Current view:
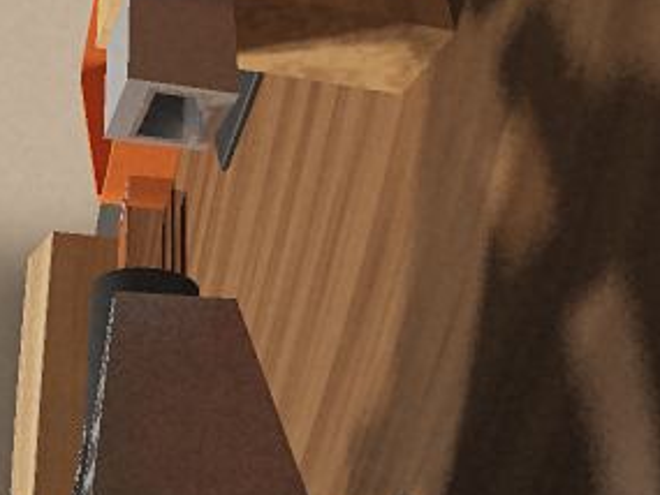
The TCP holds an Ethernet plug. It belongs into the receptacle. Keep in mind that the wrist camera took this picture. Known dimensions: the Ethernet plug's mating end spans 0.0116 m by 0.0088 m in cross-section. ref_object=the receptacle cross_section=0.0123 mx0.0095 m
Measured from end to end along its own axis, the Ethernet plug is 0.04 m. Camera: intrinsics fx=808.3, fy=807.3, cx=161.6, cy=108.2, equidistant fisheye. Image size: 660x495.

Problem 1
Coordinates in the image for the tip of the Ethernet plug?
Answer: [146, 194]
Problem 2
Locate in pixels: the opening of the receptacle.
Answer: [168, 117]
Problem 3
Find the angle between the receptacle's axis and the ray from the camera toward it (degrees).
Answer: 58.3°
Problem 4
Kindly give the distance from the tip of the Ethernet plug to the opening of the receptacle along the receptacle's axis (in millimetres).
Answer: 10.9 mm
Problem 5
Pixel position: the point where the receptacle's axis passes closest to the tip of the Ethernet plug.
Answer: [169, 182]
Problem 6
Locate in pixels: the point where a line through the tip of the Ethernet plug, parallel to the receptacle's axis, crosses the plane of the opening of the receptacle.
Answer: [146, 131]
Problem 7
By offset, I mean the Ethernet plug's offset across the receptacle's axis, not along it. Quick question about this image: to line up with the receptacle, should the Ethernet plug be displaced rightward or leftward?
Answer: It should be displaced rightward.
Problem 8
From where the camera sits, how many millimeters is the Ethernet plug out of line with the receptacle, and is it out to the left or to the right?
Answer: 3.4 mm, to the left
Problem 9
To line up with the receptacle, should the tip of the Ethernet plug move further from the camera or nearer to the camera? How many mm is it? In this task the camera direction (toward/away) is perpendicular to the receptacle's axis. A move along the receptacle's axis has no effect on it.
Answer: Nearer, 4.1 mm
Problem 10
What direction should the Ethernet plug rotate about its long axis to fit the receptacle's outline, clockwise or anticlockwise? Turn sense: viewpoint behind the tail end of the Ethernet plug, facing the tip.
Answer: Clockwise
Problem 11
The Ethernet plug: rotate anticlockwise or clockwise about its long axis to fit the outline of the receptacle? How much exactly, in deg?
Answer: Clockwise, 6.0°
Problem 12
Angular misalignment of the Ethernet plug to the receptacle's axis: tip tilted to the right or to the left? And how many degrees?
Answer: Right, 1.2°
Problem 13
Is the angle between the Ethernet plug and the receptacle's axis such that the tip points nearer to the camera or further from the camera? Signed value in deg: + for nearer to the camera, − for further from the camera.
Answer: -1.9
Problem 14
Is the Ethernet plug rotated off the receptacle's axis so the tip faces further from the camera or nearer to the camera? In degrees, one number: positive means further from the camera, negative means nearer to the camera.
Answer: 1.9
